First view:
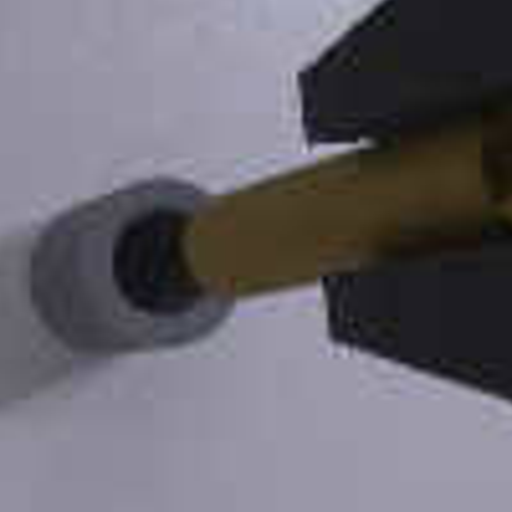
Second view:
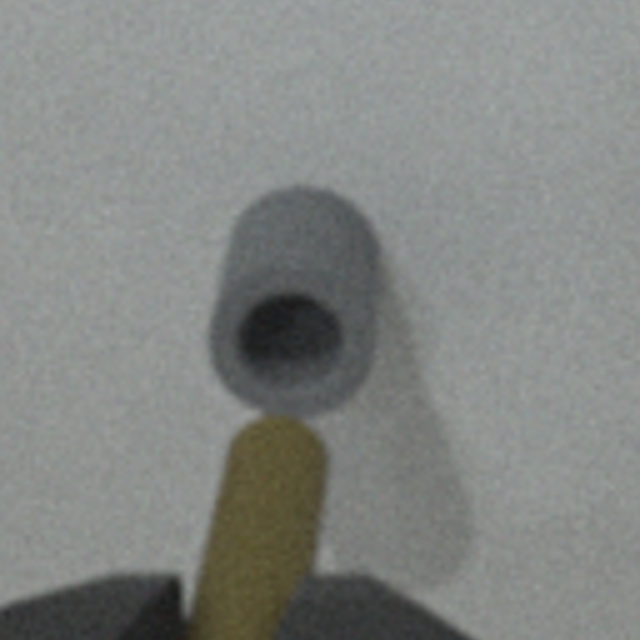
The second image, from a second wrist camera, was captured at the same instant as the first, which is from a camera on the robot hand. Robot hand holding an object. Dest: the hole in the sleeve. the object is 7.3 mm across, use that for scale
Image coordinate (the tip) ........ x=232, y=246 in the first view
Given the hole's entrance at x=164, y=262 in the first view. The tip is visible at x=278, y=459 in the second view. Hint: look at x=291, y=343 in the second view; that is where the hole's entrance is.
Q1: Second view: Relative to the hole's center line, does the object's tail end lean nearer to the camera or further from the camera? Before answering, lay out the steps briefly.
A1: If it were straight, the object would be seen about 29° from end-on
It's seen about 26° from end-on
Its tail end leans 29 - 26 = 3° nearer to the camera, so its tip points further from the camera
Answer: Nearer

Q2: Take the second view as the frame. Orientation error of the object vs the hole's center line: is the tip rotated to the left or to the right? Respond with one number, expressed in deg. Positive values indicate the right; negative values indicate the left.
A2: 1

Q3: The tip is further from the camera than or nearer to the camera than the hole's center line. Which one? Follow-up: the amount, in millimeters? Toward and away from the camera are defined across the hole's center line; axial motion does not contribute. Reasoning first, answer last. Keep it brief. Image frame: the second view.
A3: The second view: tip at x=278, y=459, hole at x=291, y=343
The first view: tip at x=232, y=246, hole at x=164, y=262
Let g be the gap along the axis, d the offset away from the second view's camera, and s the offset to the right in the second view
s ≈ 0.2 mm
In the second view it looks 8.2 mm out along the axis: 0.43 g + 0.9 d = 8.2
In the first view it looks 4.8 mm out along the axis: 0.3 g - 0.92 d - 0.26 s = 4.8
Solving: g = 17.9 mm, d = 0.6 mm
Answer: 0.6 mm further

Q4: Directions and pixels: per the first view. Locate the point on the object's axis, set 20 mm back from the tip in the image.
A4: x=359, y=212

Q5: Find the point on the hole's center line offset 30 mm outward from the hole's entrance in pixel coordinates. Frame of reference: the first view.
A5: x=306, y=227

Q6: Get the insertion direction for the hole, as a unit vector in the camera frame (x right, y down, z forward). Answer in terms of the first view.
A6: [-0.29, 0.07, 0.95]

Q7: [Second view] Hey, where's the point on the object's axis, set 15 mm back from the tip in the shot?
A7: x=259, y=560

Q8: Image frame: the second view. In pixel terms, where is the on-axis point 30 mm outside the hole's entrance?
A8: x=264, y=539

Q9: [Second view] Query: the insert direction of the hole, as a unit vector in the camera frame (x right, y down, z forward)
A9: [0.02, -0.43, 0.90]

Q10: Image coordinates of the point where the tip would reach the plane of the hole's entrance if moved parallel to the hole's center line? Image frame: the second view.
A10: x=293, y=351

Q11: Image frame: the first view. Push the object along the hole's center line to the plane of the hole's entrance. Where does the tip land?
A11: x=156, y=265

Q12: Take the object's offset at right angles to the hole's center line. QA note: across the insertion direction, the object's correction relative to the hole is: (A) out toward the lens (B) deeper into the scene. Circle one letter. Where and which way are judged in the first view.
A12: B

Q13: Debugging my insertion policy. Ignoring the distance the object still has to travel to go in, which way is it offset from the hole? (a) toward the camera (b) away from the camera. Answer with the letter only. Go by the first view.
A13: a
